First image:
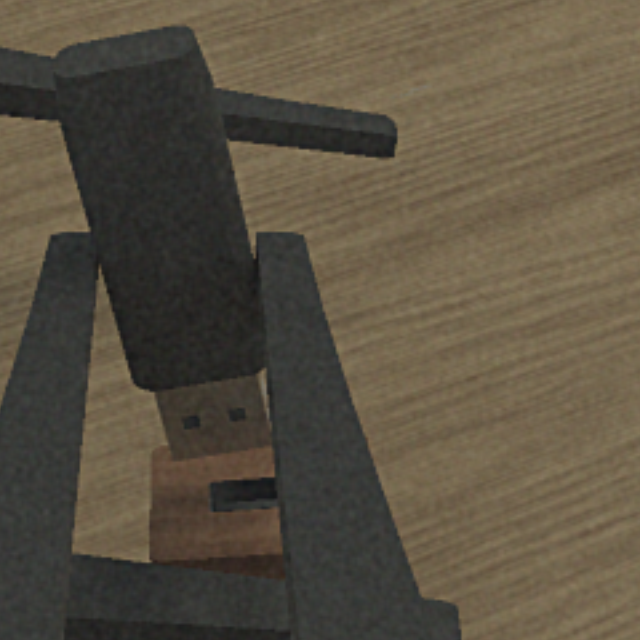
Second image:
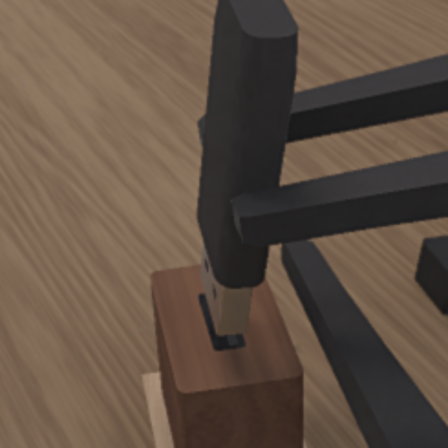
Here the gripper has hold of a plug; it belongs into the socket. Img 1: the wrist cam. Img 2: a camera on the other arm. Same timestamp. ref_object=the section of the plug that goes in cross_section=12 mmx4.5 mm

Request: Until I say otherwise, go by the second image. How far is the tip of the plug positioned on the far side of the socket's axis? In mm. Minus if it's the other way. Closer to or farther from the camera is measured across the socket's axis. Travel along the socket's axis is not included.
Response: -4.1
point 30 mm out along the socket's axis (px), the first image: (245, 273)
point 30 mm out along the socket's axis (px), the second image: (212, 166)
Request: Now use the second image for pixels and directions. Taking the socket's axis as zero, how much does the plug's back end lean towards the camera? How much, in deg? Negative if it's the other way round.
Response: 6
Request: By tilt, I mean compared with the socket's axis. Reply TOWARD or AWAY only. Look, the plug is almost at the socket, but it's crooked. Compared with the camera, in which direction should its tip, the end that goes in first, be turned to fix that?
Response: TOWARD
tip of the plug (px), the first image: (223, 440)
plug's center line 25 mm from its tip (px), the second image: (237, 180)
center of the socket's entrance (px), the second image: (221, 319)
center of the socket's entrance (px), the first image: (262, 493)
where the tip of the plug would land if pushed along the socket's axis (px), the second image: (224, 339)
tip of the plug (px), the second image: (222, 303)
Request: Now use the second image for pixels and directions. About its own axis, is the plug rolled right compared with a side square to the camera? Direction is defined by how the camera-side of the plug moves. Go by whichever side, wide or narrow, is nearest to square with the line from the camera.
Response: yes
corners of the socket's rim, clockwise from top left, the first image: (208, 481), (315, 474), (319, 505), (209, 512)
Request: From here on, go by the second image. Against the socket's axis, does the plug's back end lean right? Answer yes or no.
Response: yes
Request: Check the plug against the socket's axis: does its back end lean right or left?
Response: right
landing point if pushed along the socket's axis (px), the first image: (227, 493)
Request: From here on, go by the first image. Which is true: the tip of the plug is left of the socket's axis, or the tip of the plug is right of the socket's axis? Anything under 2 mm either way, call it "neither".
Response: left
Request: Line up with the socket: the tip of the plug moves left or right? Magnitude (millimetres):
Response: 4.1 mm right
